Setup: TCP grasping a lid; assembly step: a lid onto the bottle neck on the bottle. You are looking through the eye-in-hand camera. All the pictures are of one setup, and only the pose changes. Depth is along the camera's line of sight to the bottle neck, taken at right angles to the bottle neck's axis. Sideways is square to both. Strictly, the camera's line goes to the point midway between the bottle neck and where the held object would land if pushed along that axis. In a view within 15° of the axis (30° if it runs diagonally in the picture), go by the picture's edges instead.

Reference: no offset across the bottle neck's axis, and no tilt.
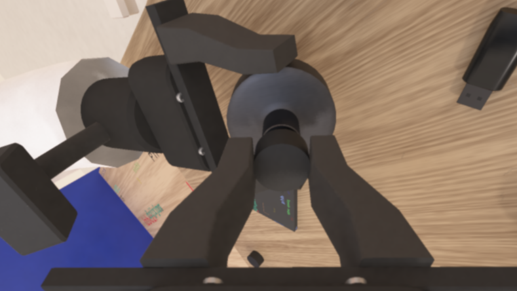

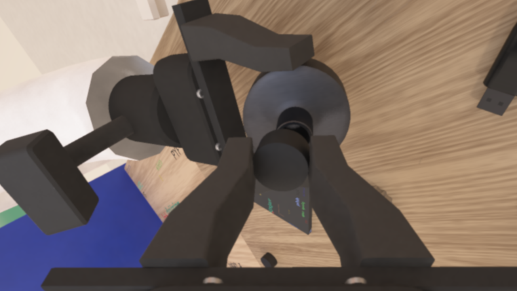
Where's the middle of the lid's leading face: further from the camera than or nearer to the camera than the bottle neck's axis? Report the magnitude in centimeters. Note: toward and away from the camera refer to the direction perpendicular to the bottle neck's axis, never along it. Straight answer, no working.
Further, 0.04 cm
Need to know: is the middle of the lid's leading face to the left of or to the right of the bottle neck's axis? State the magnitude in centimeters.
Left, 0.34 cm
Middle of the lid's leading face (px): (284, 152)
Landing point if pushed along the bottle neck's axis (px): (286, 139)

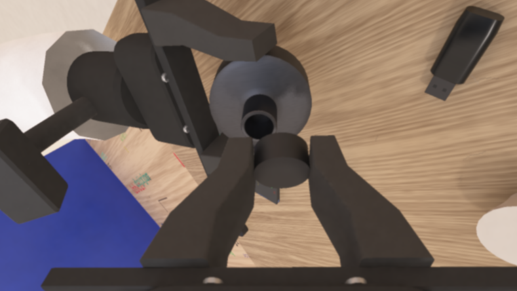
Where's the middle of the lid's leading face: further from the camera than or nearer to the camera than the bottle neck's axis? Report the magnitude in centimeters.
Nearer, 0.37 cm
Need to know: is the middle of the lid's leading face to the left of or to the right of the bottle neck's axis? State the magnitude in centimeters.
Right, 1.02 cm
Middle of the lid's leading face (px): (281, 149)
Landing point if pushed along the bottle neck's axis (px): (280, 121)

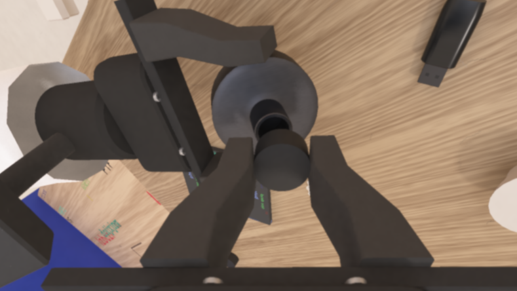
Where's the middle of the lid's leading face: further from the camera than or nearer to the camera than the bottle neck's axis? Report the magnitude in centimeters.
Further, 0.30 cm
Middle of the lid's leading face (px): (281, 152)
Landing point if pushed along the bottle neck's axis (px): (275, 137)

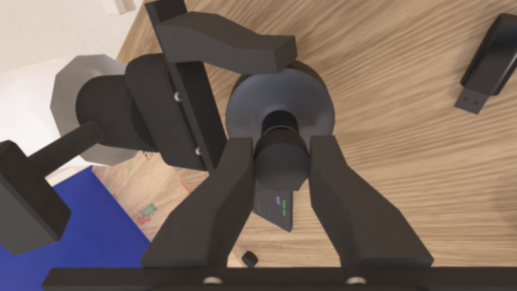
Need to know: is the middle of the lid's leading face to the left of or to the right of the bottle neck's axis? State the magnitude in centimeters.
Right, 0.01 cm
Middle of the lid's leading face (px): (280, 152)
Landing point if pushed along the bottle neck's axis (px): (280, 144)

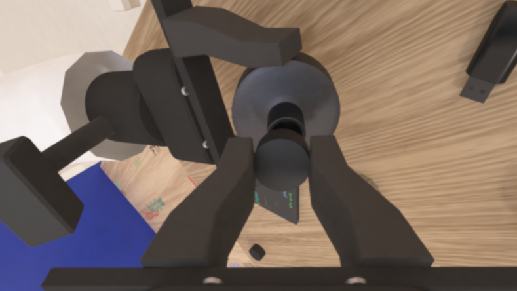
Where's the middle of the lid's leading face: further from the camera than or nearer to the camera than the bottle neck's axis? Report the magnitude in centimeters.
Further, 0.22 cm
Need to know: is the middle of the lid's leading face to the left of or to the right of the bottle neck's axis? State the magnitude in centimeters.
Left, 0.19 cm
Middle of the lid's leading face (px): (282, 154)
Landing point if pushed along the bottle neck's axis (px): (282, 140)

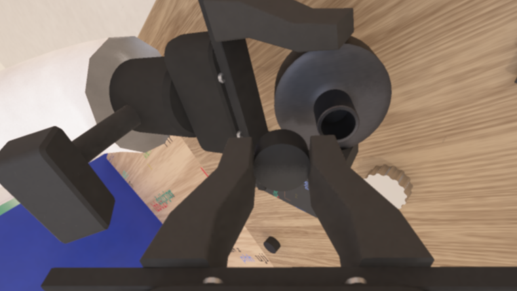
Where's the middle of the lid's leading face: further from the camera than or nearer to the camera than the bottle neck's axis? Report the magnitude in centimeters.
Further, 0.39 cm
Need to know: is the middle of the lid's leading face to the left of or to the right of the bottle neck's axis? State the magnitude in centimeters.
Left, 2.50 cm
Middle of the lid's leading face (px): (281, 152)
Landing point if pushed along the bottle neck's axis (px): (281, 143)

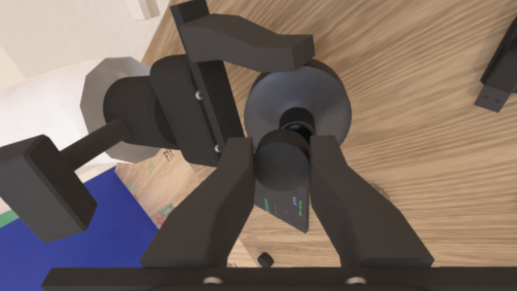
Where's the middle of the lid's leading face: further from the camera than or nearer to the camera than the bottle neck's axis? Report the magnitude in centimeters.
0.00 cm
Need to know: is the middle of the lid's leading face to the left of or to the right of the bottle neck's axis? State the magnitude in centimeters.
Left, 0.58 cm
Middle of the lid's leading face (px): (283, 153)
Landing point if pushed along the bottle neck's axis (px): (284, 139)
